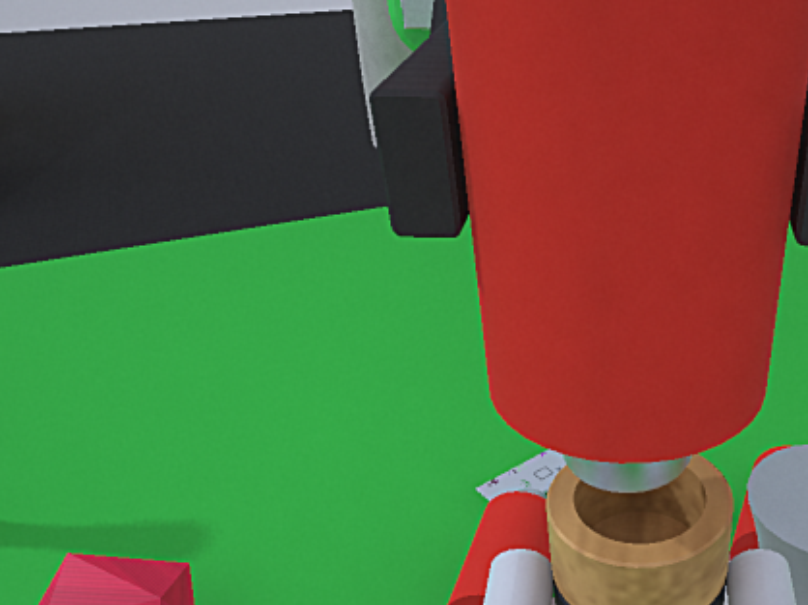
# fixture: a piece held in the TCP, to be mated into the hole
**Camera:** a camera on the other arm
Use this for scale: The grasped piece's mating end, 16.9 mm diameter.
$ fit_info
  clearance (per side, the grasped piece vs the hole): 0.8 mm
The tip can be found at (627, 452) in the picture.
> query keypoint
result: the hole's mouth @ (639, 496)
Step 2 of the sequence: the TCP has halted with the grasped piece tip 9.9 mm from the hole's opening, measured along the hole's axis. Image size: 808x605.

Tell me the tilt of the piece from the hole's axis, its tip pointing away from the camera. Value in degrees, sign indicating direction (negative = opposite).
-1
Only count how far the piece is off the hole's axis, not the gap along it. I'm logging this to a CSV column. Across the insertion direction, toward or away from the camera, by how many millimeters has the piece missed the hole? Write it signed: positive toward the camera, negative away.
2.4
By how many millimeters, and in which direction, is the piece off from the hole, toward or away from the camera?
2.4 mm toward the camera
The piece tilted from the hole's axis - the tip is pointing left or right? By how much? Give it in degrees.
1 deg left
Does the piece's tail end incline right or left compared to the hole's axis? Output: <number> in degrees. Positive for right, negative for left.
1
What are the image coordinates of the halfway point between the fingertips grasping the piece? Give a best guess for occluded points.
(628, 173)
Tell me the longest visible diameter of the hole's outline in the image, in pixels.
133
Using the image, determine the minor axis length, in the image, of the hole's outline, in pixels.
89
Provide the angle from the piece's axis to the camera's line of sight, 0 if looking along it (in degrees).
52
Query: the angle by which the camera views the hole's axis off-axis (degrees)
48
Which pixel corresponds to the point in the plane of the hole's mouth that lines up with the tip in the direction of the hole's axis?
(627, 507)
